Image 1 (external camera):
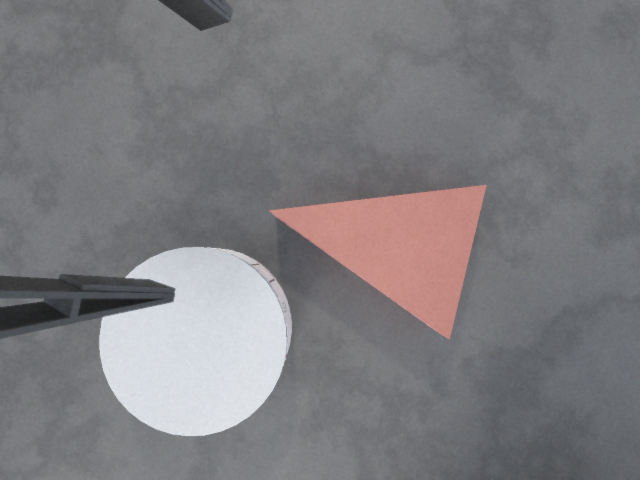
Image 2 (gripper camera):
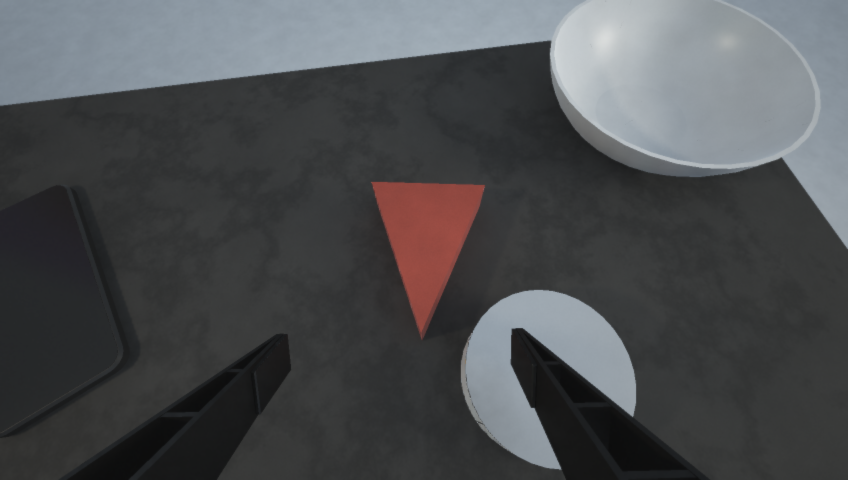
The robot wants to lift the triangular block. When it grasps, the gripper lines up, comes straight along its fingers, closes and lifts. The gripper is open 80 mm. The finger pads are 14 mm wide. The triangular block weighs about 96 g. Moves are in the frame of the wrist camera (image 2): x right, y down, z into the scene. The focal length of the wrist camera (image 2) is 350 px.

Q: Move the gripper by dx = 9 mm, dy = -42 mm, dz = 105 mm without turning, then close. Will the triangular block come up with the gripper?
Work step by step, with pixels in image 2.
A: Open fingertips: (364, 238) and (485, 235)
Their height above the table: 16 mm
Way in: clear.
The fingers overlap it by 21 mm from their tips.
Width at the pads: 53 mm
Once gripped, the pads press on it about 20° from head-on.
Weight: about 96 g
Center of mass: (426, 236)
The pads can hold that.
Answer: Yes
